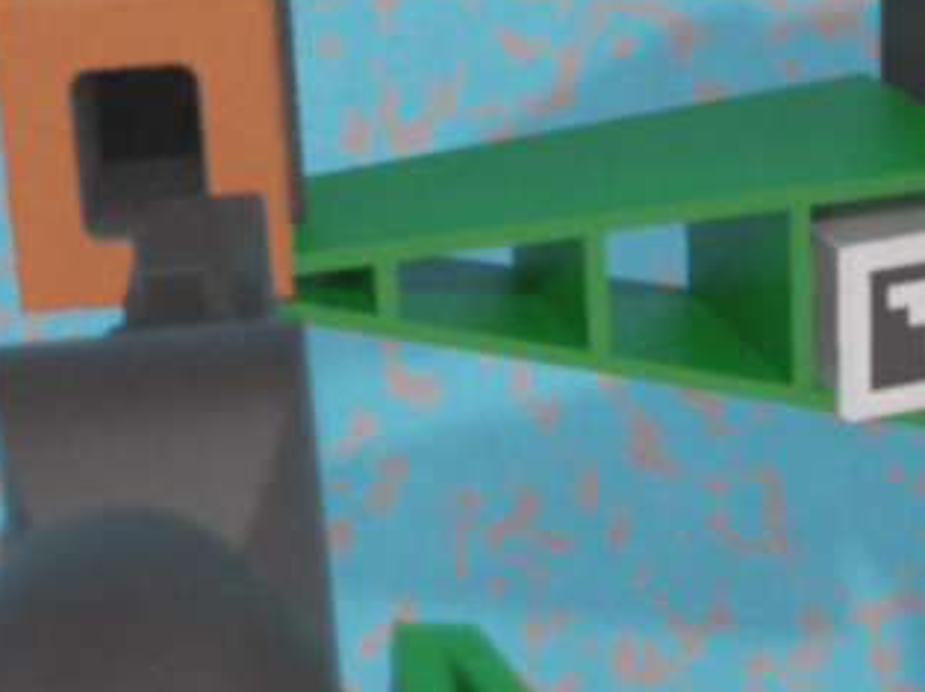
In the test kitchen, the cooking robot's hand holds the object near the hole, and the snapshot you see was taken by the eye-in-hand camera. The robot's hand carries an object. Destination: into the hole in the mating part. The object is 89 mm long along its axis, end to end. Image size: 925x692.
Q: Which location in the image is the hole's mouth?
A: (140, 153)
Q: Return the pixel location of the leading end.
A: (213, 282)
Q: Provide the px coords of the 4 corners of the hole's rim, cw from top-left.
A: (69, 73), (194, 64), (210, 232), (87, 241)
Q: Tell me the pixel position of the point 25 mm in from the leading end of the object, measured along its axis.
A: (198, 417)
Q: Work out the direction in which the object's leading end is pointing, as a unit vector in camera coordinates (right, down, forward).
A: [0.03, -0.12, 0.99]
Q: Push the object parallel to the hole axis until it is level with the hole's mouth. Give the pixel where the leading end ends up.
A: (222, 148)
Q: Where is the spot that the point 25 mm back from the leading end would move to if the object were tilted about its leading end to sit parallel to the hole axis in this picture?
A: (202, 466)
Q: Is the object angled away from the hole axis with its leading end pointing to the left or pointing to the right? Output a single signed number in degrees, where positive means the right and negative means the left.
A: +1
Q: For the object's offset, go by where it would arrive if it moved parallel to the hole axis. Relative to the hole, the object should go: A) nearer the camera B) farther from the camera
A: B
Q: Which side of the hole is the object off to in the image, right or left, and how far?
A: Right, 6 mm
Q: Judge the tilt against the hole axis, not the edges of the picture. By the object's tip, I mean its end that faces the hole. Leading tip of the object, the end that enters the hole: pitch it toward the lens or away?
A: Toward the lens
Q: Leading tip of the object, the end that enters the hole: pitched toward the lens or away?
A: Away
